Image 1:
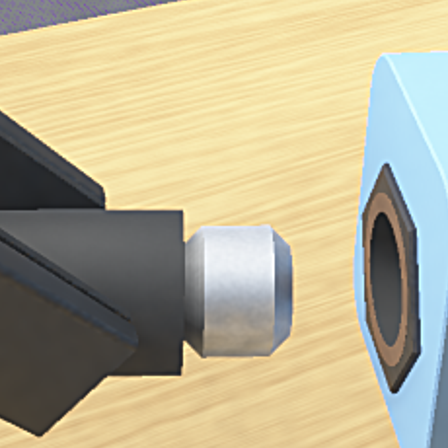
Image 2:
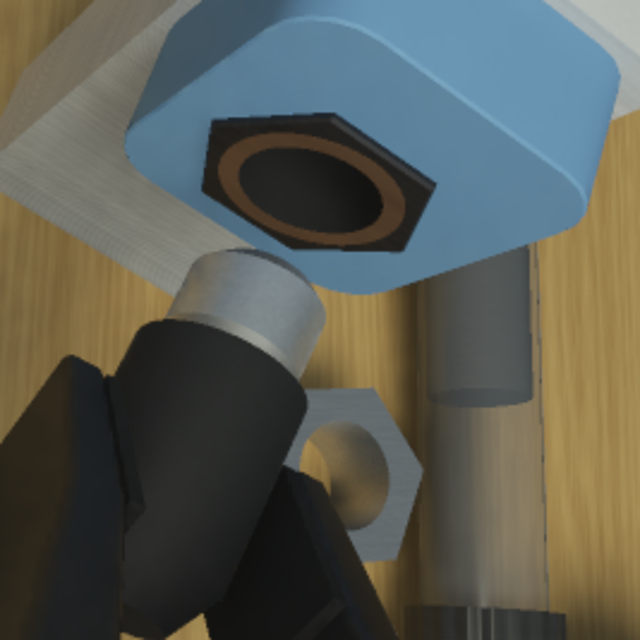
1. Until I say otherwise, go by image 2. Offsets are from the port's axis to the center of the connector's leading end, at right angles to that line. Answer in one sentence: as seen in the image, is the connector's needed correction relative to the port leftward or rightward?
Its needed correction is rightward.
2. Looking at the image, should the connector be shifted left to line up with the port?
No
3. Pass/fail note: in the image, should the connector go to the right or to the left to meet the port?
To the right
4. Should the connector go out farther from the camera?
No
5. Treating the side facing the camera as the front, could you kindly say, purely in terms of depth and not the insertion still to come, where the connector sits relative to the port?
Behind it
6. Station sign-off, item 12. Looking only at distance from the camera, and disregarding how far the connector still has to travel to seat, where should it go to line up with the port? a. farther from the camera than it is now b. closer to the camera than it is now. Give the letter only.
b
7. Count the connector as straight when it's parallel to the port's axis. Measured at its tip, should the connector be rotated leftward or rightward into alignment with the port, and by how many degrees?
Leftward, 5°
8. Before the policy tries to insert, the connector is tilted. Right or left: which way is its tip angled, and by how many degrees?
Right, 5 degrees
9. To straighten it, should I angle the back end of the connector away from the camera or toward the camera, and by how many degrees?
Away from the camera, 3 degrees
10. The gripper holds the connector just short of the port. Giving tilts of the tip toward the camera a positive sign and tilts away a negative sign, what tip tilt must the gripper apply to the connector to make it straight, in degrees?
+3°
